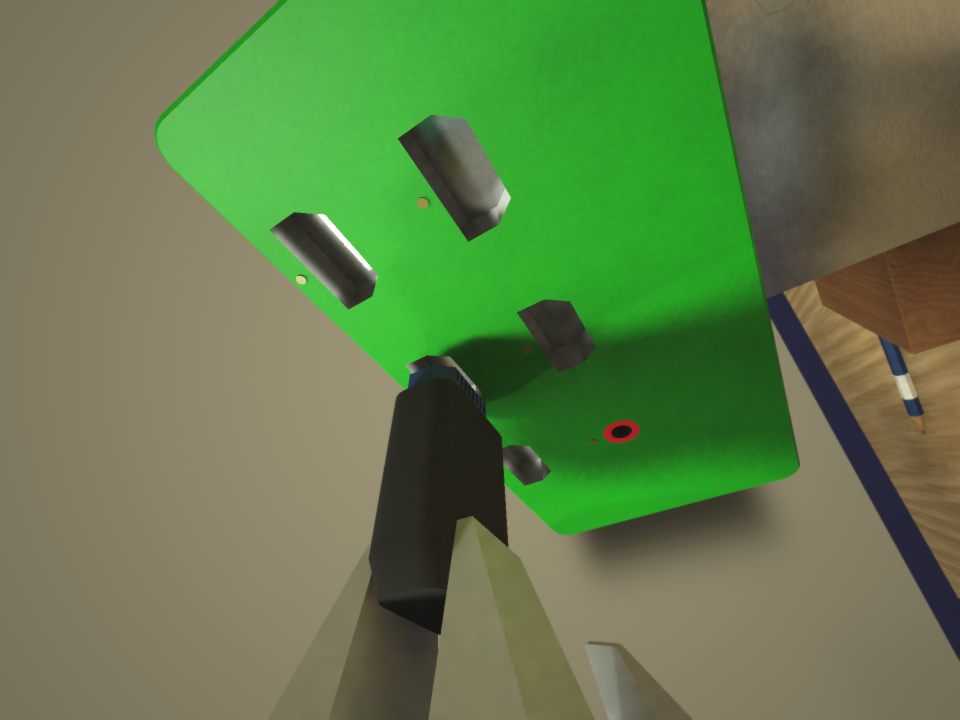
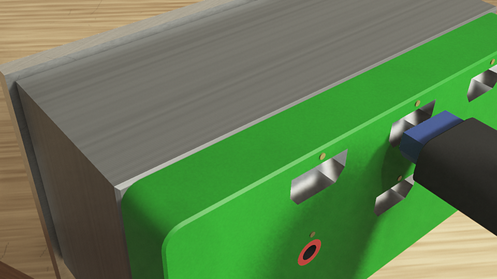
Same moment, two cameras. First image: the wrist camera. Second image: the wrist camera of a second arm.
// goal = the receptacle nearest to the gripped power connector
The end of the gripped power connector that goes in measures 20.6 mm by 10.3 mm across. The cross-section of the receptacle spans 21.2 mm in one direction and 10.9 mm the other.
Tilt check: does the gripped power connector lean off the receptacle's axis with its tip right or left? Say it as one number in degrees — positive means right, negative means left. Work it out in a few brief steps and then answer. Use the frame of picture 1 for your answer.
Tip at (452, 392)
30 mm back along its center line: (447, 508)
If it were straight, that would be at (445, 508)
The difference has a component of 2.1 px right
At about 5.28 px/mm, that's 2.1 / 5.28 = 0.4 mm
Its tail end leans asin(0.4 / 30) = 1° that way, so its tip points left
Answer: -1
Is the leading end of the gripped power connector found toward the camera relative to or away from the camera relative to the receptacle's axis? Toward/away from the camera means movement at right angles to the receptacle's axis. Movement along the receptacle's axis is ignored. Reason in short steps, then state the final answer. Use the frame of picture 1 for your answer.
Picture 1: tip at (452, 392), receptacle at (448, 384)
Picture 2: tip at (420, 134), receptacle at (411, 125)
Let g be the gap along the axis, d the offset away from picture 1's camera, and s the offset to the right in picture 1
s ≈ 1.1 mm
In picture 1 it looks 2.0 mm out along the axis: 0.72 g + 0.7 d = 2.0
In picture 2 it looks 3.7 mm out along the axis: 0.91 g - 0.42 d + 0.01 s = 3.7
Solving: g = 3.6 mm, d = -0.9 mm
Answer: toward
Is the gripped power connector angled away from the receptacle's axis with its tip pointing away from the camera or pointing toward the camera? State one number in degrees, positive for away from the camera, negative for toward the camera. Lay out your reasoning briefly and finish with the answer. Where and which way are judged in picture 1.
If it were straight, the gripped power connector would be seen about 47° from end-on
It's seen about 47° from end-on
Its tail end leans 47 - 47 = 0°
Answer: 0
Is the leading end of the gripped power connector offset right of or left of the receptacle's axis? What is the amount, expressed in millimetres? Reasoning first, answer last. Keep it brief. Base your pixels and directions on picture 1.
Tip at (452, 392), receptacle at (448, 384)
Gap along the axis ≈ 3.7 mm
Pushed straight in, it lands at (453, 381)
Its miss has a component of 4.4 px right
Scale that way ≈ 4.07 px/mm
Offset = 4.4 / 4.07 = 1.1 mm
Answer: right, 1.1 mm
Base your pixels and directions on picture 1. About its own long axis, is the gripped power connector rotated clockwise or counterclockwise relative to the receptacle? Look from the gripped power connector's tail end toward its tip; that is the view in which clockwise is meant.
clockwise
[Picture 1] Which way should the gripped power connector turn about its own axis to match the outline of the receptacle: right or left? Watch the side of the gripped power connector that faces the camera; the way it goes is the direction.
left
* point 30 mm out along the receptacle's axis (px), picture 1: (440, 493)
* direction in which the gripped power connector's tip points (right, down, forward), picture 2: [-0.63, -0.50, 0.60]
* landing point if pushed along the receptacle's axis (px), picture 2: (410, 128)
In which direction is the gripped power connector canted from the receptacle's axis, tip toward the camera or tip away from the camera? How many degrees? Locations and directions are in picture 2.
0°
